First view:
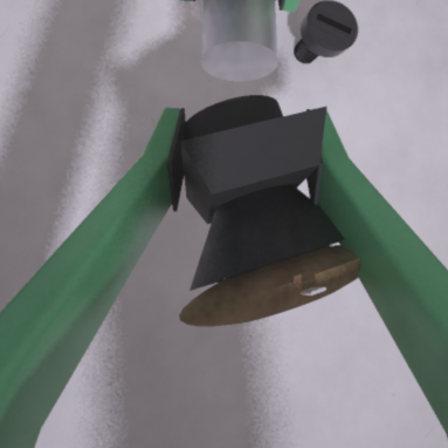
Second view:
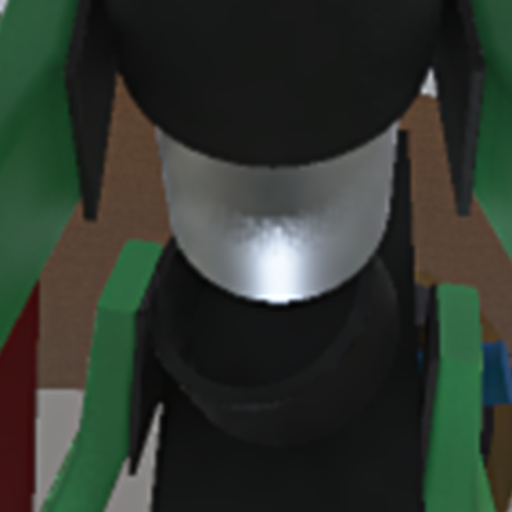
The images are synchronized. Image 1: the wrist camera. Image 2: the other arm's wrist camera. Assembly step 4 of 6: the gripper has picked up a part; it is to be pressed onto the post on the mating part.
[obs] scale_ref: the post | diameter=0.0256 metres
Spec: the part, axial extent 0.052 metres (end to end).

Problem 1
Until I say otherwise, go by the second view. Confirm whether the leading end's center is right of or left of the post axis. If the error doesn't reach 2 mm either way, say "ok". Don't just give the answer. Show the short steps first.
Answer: Leading end at x=258, y=283, post at x=278, y=195
Gap along the axis ≈ 20.5 mm
Pushed straight on, it lands at x=253, y=202
Its miss has a component of 24.7 px left
Scale that way ≈ 8.65 px/mm
Offset = 24.7 / 8.65 = 2.9 mm
Answer: Left

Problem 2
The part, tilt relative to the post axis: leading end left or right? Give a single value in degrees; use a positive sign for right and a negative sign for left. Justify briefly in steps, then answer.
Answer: Leading end at x=258, y=283
50 mm back along its center line: x=355, y=429
If it were straight, that would be at x=265, y=429
The difference has a component of 89.6 px right
At about 6.4 px/mm, that's 89.6 / 6.4 = 14.0 mm
Its back end leans asin(14.0 / 50) = 16° that way, so its leading end points left
Answer: -16

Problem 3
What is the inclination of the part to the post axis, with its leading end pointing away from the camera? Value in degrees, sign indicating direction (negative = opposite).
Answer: 1

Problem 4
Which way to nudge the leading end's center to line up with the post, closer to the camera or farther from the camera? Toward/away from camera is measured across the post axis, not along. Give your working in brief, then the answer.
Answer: The second view: leading end at x=258, y=283, post at x=278, y=195
The first view: leading end at x=230, y=119, post at x=239, y=63
Let g be the gap along the axis, d the offset away from the second view's camera, and s the offset to the right in the second view
s ≈ -2.8 mm
In the second view it looks 10.9 mm out along the axis: 0.5 g - 0.87 d - 0.02 s = 10.9
In the first view it looks 17.0 mm out along the axis: 0.86 g + 0.5 d + 0.09 s = 17.0
Solving: g = 20.5 mm, d = -0.7 mm
Answer: Farther
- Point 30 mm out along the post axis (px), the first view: x=239, y=150
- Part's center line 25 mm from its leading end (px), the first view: x=255, y=199
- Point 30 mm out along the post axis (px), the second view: x=281, y=310
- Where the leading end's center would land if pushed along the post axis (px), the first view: x=231, y=61

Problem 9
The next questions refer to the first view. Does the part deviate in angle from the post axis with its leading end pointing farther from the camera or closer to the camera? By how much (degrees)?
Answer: 1° closer
